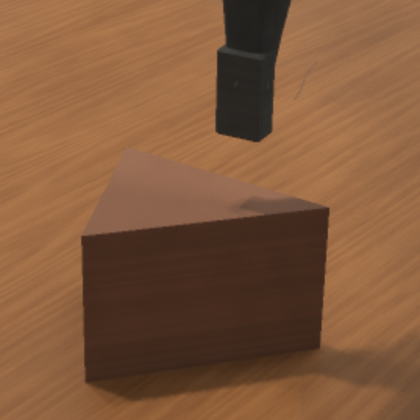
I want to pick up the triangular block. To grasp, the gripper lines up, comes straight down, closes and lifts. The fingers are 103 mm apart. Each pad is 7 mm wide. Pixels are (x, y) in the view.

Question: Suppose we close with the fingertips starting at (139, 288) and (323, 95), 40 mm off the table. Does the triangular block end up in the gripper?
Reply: No
